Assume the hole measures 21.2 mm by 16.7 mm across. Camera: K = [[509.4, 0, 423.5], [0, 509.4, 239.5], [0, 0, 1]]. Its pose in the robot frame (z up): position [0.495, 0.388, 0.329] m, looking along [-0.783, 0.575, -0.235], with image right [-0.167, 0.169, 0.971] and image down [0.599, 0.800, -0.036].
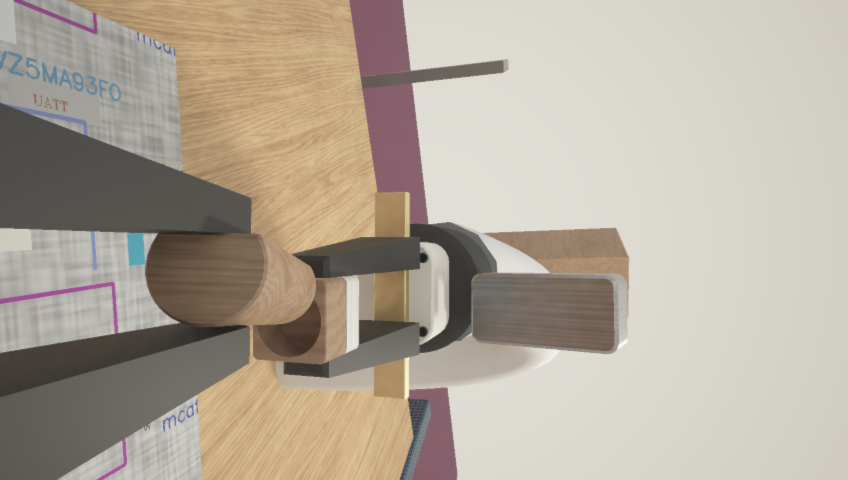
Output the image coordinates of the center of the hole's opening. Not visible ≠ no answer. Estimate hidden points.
(288, 320)
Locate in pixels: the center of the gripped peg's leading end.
(278, 286)
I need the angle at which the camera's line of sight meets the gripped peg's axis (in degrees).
13
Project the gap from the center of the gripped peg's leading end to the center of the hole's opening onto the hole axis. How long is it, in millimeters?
6.8 mm
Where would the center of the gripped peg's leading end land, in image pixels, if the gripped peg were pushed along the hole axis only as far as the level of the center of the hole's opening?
(291, 285)
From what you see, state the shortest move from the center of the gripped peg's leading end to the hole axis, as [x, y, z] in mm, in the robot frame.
[6.3, 8.2, -1.3]
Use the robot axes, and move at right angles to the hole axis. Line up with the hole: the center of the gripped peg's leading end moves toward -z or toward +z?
-z
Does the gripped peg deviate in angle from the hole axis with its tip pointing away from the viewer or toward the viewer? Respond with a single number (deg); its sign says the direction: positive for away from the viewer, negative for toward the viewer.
20
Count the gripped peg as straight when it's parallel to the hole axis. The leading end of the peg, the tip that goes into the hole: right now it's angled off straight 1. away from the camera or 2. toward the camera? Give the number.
1
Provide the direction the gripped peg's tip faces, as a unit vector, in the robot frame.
[-0.67, 0.68, -0.30]
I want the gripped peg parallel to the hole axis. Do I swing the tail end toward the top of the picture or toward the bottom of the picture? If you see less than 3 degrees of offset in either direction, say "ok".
Down
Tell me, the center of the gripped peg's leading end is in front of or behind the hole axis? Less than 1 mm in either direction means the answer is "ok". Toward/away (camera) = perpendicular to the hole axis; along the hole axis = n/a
In front
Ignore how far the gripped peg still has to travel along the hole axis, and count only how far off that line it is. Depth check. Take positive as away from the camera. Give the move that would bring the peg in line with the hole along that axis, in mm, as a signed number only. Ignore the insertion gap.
+3.0
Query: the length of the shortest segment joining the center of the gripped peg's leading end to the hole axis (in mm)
10.4
